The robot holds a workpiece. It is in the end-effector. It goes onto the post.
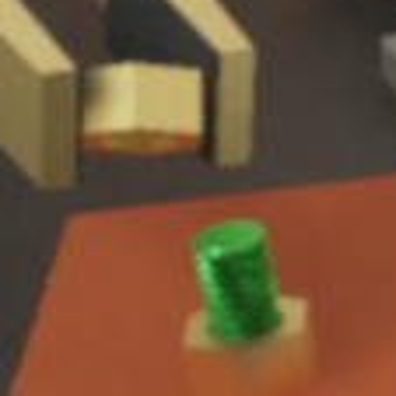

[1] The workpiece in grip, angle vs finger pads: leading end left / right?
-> left
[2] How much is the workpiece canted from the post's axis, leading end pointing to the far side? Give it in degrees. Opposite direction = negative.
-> -31.0
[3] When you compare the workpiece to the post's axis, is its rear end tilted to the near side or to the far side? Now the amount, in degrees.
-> far side, 31.0°
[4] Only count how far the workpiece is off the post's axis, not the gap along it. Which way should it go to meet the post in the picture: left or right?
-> Right
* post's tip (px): [228, 235]
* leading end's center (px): [139, 142]
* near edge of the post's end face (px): [232, 249]
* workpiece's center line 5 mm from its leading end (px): [139, 104]
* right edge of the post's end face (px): [264, 228]
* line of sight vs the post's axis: 66.8°
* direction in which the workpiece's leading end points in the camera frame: [0.02, 0.99, -0.13]
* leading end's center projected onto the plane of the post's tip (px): [161, 250]
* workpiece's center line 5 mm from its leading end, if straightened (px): [132, 106]
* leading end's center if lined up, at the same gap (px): [207, 128]
